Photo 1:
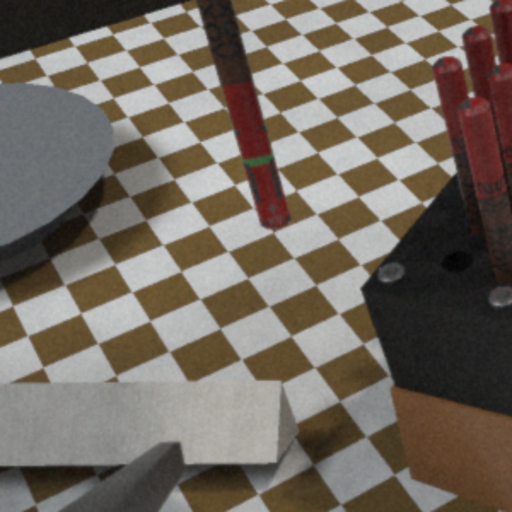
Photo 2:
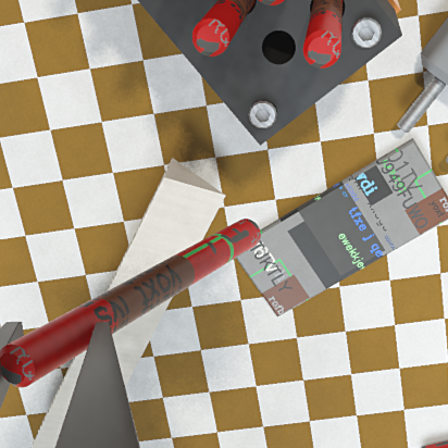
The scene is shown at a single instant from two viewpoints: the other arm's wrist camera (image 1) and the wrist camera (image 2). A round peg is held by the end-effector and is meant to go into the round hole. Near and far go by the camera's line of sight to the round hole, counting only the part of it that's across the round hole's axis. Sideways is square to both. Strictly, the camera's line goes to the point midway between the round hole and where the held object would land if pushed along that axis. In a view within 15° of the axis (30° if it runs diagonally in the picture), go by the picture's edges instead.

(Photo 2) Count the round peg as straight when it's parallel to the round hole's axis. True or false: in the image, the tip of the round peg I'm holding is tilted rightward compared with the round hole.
True
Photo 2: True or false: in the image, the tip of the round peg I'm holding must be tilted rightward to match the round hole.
False
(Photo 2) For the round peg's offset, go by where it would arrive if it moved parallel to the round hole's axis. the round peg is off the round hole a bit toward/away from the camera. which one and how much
away, 34 mm
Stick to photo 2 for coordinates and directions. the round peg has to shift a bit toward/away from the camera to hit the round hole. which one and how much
toward, 34 mm
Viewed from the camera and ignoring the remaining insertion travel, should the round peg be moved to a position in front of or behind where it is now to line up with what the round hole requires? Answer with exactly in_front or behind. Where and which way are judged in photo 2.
in_front
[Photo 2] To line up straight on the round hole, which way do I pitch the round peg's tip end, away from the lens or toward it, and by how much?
Toward the lens, 2°
